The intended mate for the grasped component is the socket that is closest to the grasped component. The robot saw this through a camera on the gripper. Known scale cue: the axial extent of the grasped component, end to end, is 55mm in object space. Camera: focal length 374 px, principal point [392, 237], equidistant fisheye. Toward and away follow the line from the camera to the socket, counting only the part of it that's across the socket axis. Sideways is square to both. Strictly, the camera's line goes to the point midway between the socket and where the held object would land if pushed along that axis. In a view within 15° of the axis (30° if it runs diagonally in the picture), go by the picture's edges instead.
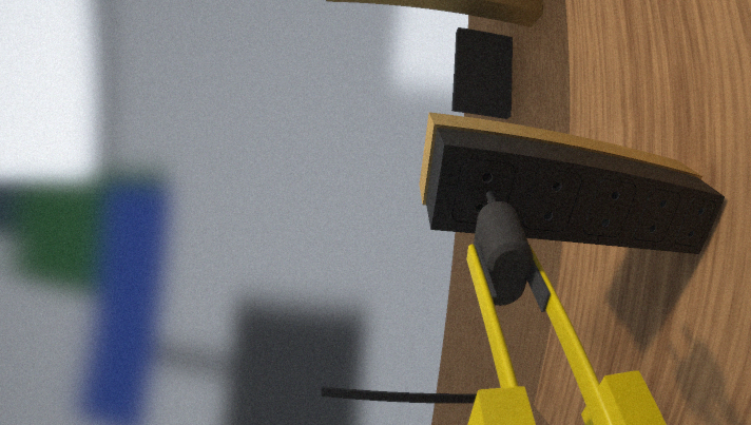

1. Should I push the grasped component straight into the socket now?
No. Swing the grasped component's rear end 4° right, pivoting on its leading end. Roll it 5° clockwise, as seen from its rear end. Shift the grasped component 2 mm right and 3 mm towards the camera. Then push it straight in.

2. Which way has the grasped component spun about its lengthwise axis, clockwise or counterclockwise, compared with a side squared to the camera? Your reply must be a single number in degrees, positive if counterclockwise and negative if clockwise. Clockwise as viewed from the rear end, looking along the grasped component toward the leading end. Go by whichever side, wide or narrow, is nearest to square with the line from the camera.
-23

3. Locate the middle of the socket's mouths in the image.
[483, 193]

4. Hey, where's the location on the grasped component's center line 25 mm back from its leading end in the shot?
[495, 237]

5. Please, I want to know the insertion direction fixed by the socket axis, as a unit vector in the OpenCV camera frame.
[0.00, -0.52, 0.85]

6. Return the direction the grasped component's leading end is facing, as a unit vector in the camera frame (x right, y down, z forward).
[0.05, -0.57, 0.82]

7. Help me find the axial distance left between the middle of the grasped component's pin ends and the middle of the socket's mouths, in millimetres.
13

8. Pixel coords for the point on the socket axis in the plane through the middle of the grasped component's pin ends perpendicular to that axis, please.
[488, 203]

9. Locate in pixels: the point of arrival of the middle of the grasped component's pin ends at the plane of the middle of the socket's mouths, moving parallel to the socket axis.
[482, 199]

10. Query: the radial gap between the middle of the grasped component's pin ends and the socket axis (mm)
4
